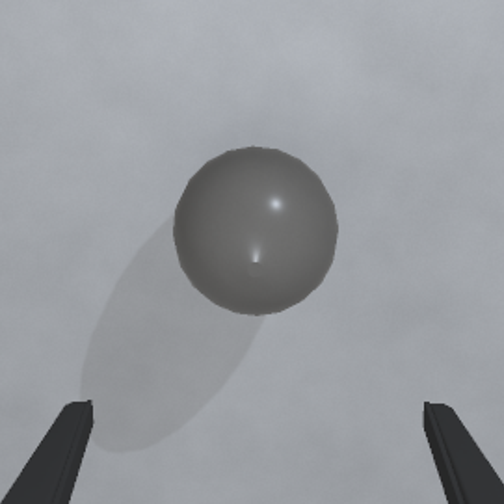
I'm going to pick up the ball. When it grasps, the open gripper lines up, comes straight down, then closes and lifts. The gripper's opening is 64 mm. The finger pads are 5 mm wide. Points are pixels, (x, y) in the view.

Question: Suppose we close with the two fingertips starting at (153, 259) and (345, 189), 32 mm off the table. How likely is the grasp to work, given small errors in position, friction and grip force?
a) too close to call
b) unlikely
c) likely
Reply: c
